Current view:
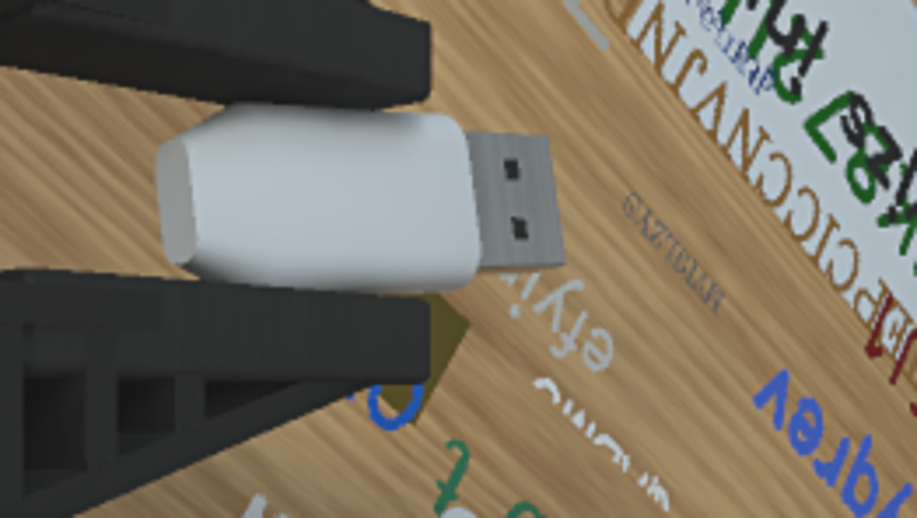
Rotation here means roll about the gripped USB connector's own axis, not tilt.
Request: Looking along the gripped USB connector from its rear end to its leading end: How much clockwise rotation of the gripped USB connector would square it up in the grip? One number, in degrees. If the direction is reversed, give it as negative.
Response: +6

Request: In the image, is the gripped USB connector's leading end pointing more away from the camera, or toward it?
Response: Away
